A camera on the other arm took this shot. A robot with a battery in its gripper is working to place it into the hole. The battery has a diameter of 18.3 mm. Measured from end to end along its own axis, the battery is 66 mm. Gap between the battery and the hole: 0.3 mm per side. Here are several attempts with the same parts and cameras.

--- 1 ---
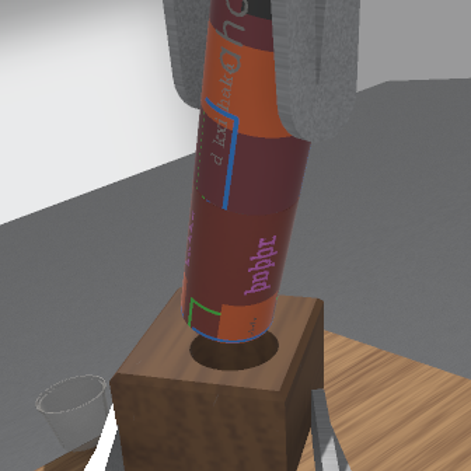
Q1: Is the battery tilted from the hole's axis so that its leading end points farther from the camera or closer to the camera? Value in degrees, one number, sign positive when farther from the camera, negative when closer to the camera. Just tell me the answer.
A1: 15.4

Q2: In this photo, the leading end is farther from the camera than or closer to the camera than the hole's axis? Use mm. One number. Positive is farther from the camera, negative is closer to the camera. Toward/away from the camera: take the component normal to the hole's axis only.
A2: -6.3

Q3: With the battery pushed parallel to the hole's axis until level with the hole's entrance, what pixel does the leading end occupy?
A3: x=230, y=362

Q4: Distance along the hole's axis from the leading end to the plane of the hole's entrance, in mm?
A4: 11.9 mm

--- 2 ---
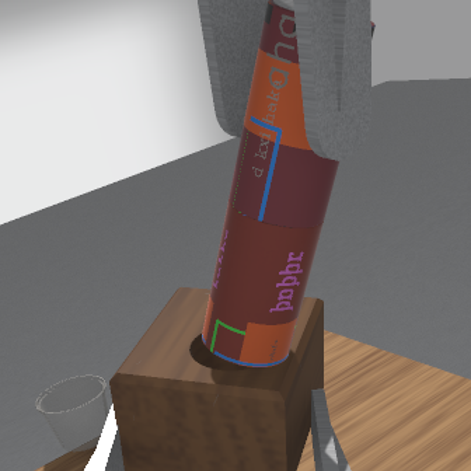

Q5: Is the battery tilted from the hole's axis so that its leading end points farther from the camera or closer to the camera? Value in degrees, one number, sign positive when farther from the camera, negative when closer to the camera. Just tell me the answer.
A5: -0.3

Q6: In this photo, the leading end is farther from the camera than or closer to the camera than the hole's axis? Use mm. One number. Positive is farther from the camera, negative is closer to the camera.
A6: -3.0

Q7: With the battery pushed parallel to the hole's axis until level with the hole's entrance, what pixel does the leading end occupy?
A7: x=245, y=353

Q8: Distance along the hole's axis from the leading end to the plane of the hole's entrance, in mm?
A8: 2.2 mm

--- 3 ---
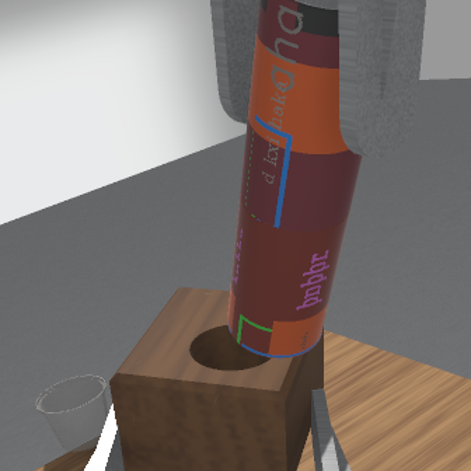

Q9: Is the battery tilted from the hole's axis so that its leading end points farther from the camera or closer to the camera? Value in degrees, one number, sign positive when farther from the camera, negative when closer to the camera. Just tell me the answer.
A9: 16.3

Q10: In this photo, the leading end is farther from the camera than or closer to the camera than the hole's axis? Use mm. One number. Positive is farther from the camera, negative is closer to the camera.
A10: -10.2

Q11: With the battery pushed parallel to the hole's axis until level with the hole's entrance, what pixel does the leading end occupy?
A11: x=276, y=370

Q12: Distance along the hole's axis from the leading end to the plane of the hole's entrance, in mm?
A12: 10.7 mm
